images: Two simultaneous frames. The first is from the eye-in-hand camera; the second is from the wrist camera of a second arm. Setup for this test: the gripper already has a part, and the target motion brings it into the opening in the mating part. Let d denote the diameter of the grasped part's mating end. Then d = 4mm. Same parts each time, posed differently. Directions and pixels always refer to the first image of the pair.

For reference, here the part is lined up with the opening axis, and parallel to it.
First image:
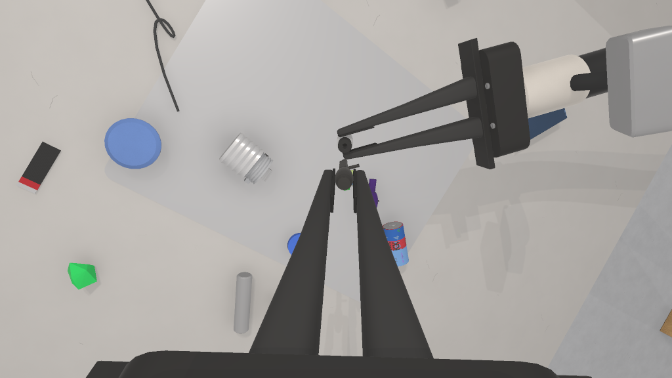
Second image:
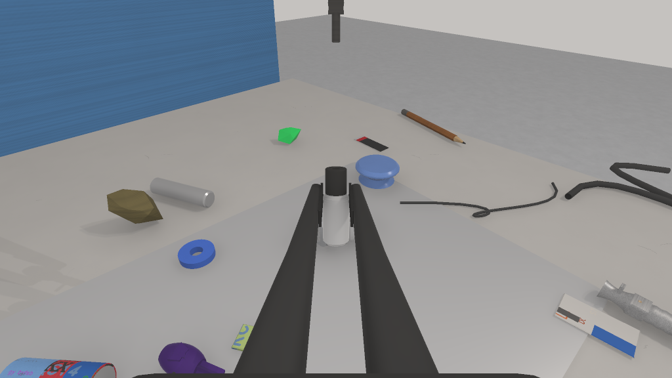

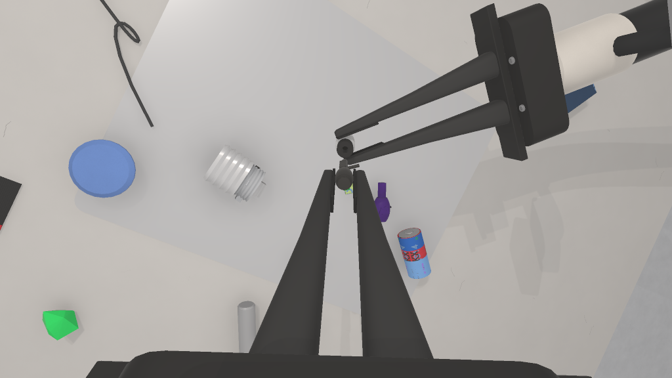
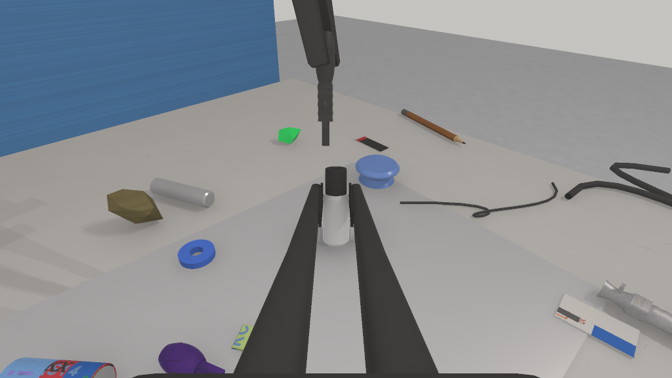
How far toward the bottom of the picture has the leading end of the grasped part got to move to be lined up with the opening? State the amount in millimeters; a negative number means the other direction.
-5.9
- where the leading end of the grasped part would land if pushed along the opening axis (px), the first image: (344, 158)
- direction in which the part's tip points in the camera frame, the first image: [0.03, -0.28, 0.96]
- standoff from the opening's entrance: 11.9 mm
